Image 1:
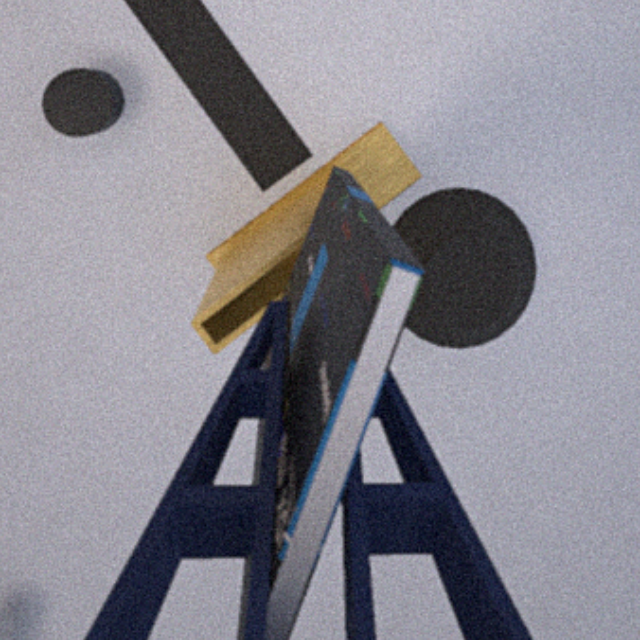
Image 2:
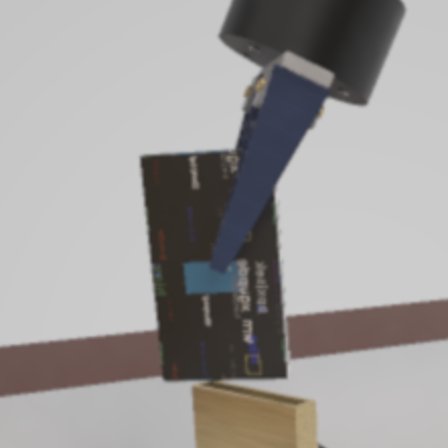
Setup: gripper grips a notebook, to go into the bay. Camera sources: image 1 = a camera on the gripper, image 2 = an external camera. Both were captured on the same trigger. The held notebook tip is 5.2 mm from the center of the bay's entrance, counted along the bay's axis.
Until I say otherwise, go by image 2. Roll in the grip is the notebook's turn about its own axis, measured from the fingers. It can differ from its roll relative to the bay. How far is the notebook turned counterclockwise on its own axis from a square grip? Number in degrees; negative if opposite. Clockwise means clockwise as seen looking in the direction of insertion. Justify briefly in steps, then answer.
Across its tip, its midline runs from [166, 381] to [288, 378]
Square in the fingers, that would run from [162, 386] to [288, 373]
So it's rolled about 20° clockwise
=> -20
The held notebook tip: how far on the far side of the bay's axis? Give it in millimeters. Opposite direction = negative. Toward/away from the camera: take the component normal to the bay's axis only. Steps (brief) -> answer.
Image 2: tip at [226, 379], bay at [251, 392]
Image 1: tip at [308, 251], bay at [282, 276]
Let g be the gap along the axis, d the offset away from image 2's camera, and s the offset to the right in image 2
s ≈ -11.9 mm
In image 2 it looks 7.1 mm out along the axis: 0.97 g + 0.26 d = 7.1
In image 1 it looks 8.4 mm across the axis (right is positive): 1.0 d - 0.01 s = 8.4
Solving: g = 5.1 mm, d = 8.3 mm
=> 8.3
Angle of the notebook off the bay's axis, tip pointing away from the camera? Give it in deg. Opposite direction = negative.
-1
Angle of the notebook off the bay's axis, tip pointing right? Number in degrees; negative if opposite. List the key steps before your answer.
Tip at [226, 379]
50 mm back along its center line: [217, 279]
If it were straight, that would be at [220, 279]
The difference has a component of 3.0 px left
At about 2.08 px/mm, that's 3.0 / 2.08 = 1.4 mm
Its back end leans asin(1.4 / 50) = 2° that way, so its tip points right
=> 2
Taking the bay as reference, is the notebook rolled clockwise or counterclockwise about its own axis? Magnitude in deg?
counterclockwise, 31 degrees
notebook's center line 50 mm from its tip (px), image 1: [315, 307]
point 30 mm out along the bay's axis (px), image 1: [278, 312]
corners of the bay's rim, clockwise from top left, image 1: [199, 324], [347, 210], [362, 230], [215, 345]
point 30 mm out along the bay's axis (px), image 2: [248, 332]
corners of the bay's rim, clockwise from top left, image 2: [197, 385], [211, 381], [309, 400], [295, 405]
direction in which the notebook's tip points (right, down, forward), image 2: [0.06, 0.97, 0.24]
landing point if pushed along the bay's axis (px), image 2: [227, 389]
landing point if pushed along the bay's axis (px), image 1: [308, 246]
